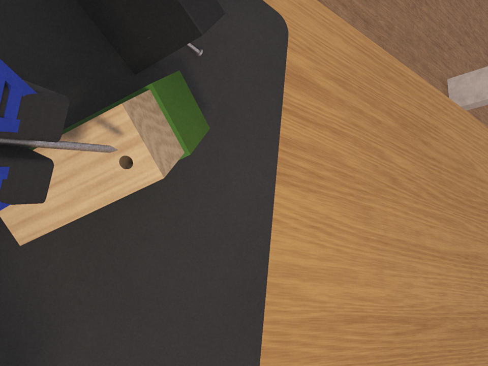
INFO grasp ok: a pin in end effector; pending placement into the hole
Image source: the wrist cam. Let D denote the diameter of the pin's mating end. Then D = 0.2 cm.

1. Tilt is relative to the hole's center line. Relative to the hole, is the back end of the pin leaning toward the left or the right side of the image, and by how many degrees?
Toward the left side, 22.7 degrees
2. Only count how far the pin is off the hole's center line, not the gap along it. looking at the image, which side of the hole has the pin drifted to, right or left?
right
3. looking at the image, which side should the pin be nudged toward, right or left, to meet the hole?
left
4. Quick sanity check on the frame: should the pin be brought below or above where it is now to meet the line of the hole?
Below
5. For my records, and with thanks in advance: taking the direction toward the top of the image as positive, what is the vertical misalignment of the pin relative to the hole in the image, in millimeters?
+7.4 mm
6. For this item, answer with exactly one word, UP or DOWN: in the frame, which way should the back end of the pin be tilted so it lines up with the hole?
DOWN
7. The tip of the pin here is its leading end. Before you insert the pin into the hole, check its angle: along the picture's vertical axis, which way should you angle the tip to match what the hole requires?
Up
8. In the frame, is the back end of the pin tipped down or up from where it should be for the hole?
up
